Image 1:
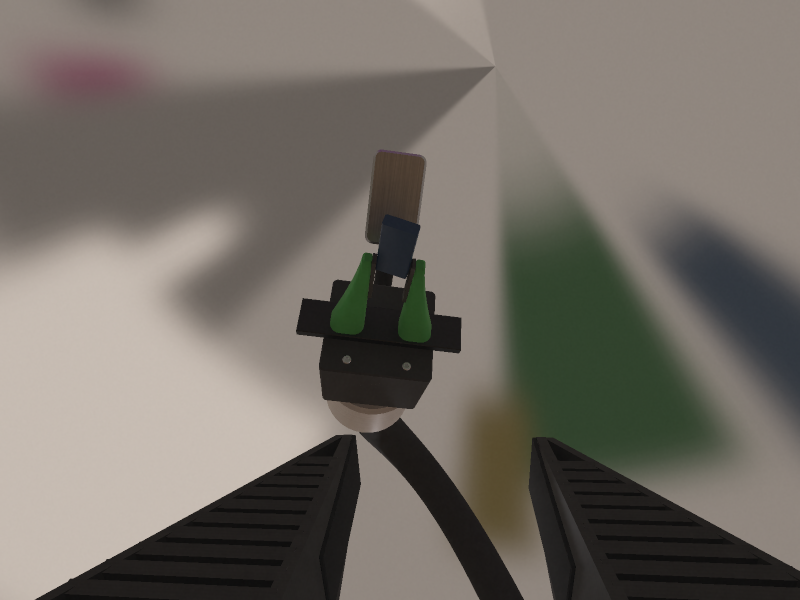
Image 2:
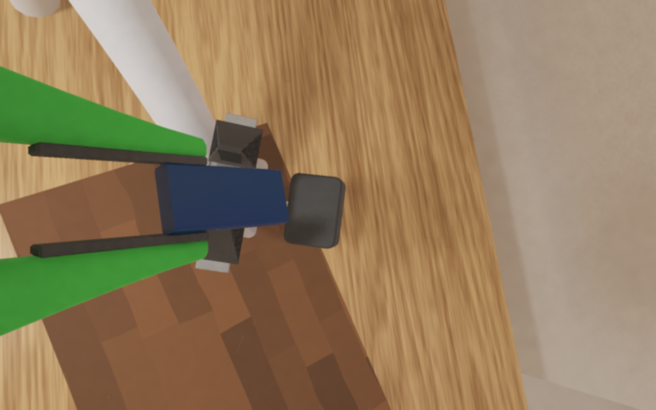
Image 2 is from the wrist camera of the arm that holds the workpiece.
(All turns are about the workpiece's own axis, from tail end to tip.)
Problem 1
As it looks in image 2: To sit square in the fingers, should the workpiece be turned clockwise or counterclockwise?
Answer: Clockwise
